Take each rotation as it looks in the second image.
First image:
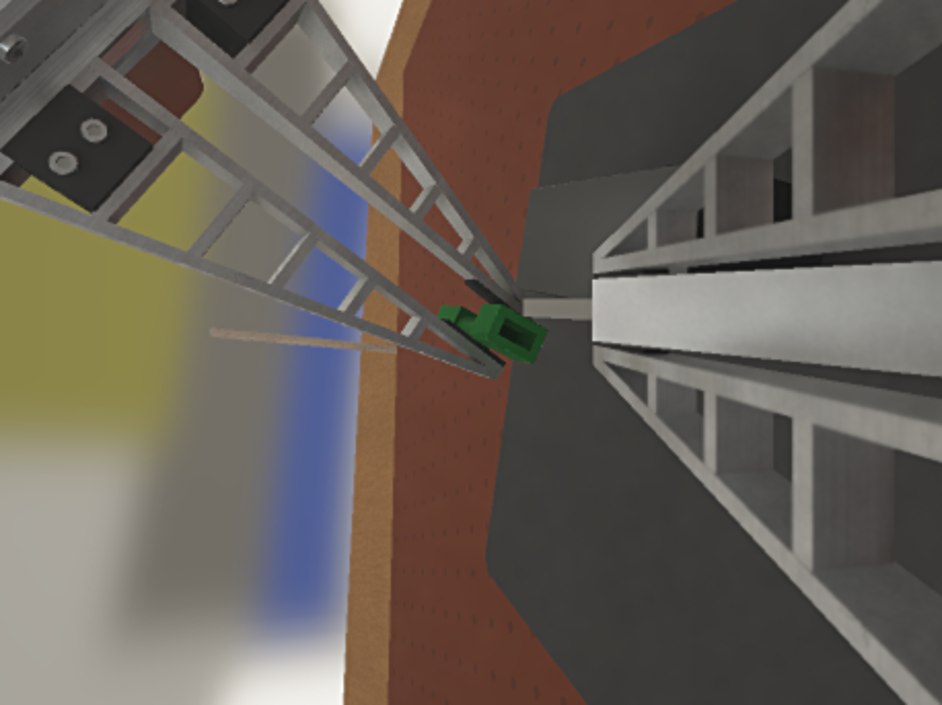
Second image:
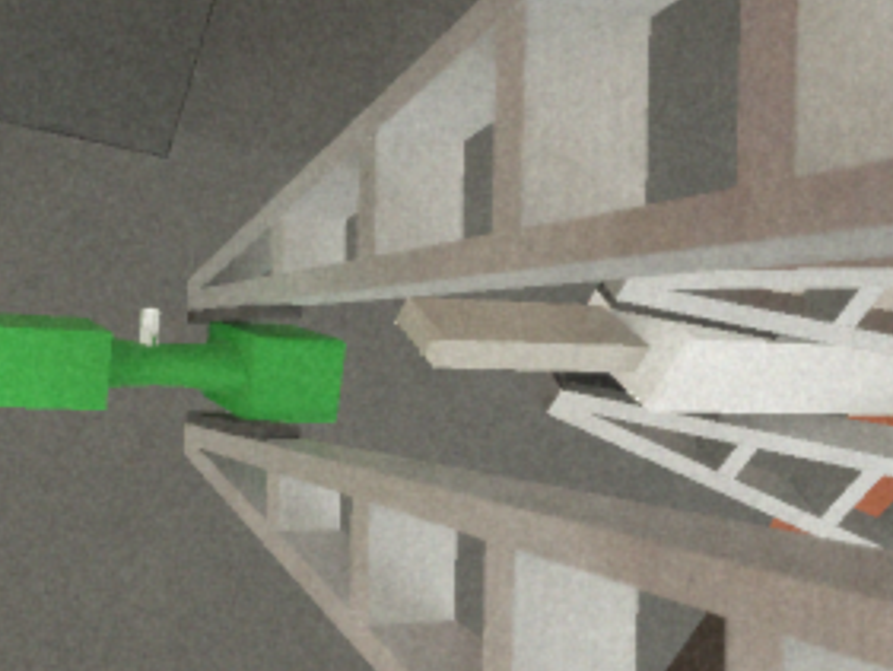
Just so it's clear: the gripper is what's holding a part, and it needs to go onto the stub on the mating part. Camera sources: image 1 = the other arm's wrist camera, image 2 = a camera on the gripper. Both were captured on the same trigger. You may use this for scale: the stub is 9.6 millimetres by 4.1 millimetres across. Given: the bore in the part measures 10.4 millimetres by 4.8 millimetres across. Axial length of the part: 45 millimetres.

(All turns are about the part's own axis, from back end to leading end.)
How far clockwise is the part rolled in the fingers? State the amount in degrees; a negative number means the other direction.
+8.8

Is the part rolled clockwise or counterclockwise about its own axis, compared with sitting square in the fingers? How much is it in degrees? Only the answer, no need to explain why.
8.8 degrees clockwise

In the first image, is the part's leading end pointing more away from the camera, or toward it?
toward
